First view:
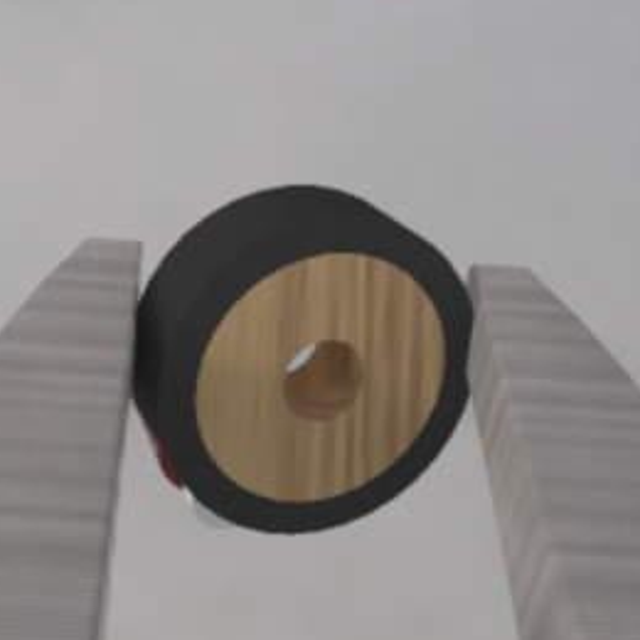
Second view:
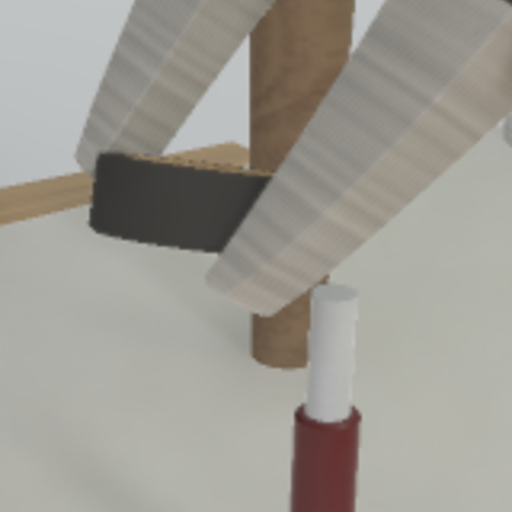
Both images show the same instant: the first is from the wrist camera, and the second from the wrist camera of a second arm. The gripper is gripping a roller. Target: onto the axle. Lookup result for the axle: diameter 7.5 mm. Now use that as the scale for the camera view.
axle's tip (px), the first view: (222, 499)
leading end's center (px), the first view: (281, 336)
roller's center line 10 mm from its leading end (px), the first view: (316, 373)
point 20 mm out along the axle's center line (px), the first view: (252, 554)
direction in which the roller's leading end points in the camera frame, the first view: [-0.31, -0.30, 0.90]
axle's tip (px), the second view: (334, 292)
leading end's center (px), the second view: (207, 243)
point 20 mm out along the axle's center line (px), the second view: (341, 177)
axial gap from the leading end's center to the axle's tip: 11 mm
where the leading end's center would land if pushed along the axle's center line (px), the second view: (205, 310)
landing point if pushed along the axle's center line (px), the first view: (261, 322)
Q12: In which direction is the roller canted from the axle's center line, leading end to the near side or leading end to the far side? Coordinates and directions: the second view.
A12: near side
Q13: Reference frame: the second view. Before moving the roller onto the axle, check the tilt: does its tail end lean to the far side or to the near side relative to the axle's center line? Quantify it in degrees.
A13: far side, 17°
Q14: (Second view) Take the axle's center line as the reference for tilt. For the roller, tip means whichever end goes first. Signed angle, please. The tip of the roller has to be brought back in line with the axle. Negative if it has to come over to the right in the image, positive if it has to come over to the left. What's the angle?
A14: -5°
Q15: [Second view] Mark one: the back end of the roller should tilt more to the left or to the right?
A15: left
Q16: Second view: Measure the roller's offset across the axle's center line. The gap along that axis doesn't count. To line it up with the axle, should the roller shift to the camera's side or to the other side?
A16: the other side
